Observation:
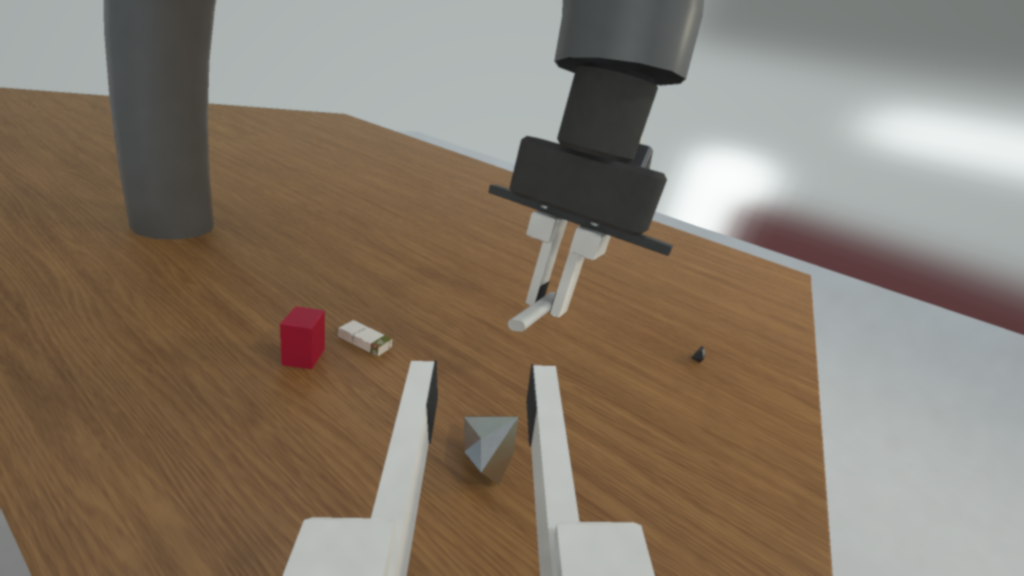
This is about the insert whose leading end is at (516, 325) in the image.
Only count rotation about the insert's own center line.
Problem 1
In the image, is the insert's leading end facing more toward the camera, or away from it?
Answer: toward

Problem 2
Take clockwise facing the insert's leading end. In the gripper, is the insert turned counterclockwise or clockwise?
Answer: counterclockwise
